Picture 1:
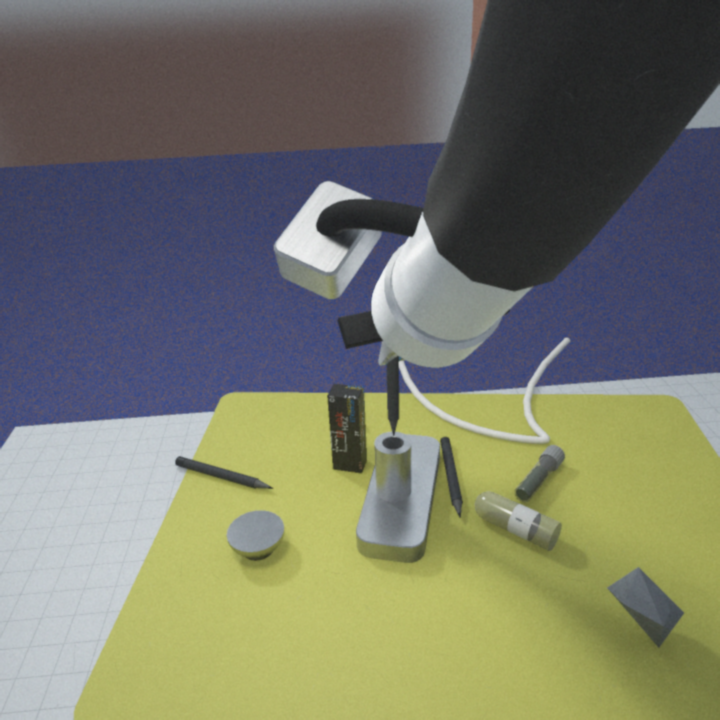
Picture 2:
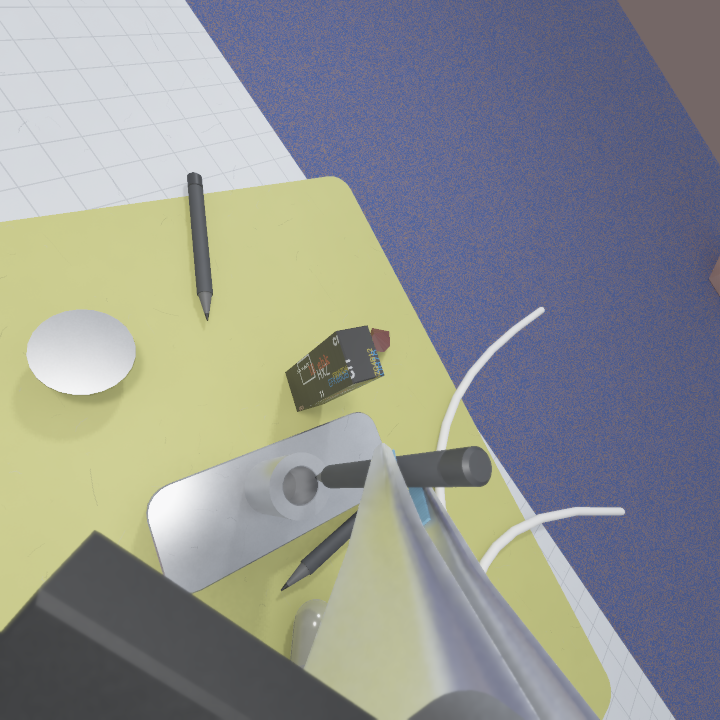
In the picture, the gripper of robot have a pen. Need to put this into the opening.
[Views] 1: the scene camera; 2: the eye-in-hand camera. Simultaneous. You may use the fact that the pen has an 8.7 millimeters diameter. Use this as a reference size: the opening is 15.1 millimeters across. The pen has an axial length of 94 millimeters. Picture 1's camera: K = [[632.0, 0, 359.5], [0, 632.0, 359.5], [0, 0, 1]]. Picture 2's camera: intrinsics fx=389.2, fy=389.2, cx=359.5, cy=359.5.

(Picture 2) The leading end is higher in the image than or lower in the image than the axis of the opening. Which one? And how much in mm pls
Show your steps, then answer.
Leading end at (315,477), opening at (301,485)
Gap along the axis ≈ 1.1 mm
Pushed straight in, it lands at (314,477)
Its miss has a component of 7.2 px up in the image
Scale that way ≈ 2.52 px/mm
Offset = 7.2 / 2.52 = 2.9 mm
Answer: Higher, 2.9 mm
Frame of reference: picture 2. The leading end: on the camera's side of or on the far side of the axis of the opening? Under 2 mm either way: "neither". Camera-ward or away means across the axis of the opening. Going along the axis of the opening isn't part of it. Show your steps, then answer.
Picture 2: leading end at (315,477), opening at (301,485)
Picture 1: leading end at (393,435), opening at (393,442)
Let g be the gap along the axis, d the offset away from picture 2's camera, and s the offset downward in picture 2
s ≈ -2.9 mm
In picture 2 it looks 6.0 mm out along the axis: 0.34 g + 0.94 d + 0.02 s = 6.0
In picture 1 it looks 4.9 mm out along the axis: 0.8 g + 0.52 d - 0.31 s = 4.9
Solving: g = 1.1 mm, d = 6.1 mm
Answer: Far side
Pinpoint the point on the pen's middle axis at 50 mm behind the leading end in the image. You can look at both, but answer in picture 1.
(392,376)
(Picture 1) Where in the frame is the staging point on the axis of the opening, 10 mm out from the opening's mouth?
(392,431)
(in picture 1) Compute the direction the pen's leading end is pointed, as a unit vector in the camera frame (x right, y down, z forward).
[0.04, 0.87, 0.50]
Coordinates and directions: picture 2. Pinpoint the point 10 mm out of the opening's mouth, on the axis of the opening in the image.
(310,485)
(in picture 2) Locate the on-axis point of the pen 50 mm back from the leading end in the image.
(376,473)
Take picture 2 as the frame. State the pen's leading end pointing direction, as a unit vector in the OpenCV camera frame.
[-0.47, 0.28, 0.84]
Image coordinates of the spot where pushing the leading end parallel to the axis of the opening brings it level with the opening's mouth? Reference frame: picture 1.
(393,437)
